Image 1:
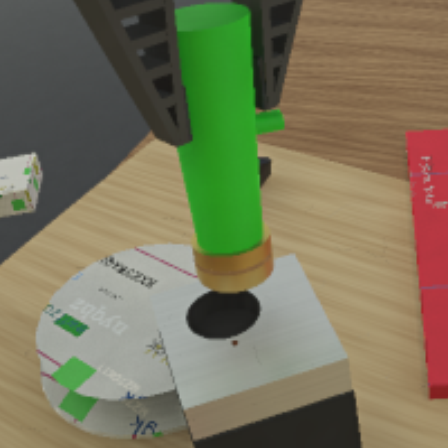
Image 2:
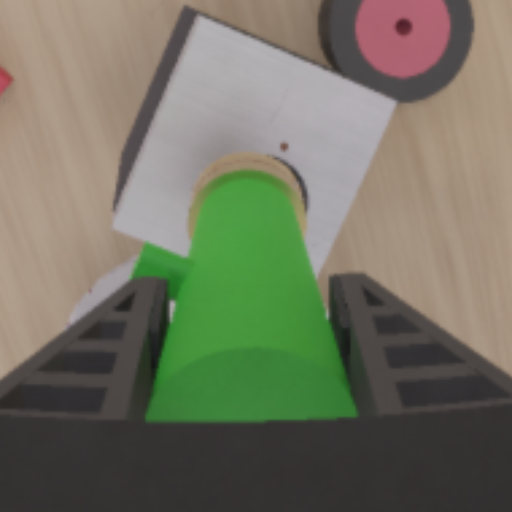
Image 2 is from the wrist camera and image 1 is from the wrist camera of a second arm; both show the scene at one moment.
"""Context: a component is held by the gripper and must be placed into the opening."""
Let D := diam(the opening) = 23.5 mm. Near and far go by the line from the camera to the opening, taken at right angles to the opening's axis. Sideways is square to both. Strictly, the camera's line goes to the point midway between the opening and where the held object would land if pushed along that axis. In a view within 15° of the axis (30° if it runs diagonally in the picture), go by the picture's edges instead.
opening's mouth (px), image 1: (223, 312)
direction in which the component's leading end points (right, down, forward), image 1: [0.03, 0.86, 0.51]
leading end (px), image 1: (235, 271)
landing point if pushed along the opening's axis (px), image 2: (238, 184)
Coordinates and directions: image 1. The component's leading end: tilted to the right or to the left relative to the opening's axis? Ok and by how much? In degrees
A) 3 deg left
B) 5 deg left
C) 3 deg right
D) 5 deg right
A
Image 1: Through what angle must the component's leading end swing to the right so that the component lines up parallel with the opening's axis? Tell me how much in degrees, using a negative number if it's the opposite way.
3
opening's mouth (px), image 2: (258, 204)
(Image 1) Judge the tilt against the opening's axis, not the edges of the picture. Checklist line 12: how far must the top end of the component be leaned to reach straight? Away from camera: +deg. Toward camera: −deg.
-8°
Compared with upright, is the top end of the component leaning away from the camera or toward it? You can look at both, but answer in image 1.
away
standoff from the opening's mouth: 16.2 mm
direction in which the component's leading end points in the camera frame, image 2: [0.01, -0.19, 0.98]
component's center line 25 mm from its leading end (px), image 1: (224, 196)
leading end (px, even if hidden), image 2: (246, 203)
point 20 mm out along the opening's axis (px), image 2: (271, 230)
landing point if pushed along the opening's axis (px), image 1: (244, 312)
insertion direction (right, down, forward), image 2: [-0.10, -0.09, 0.99]
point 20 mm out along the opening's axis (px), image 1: (211, 262)
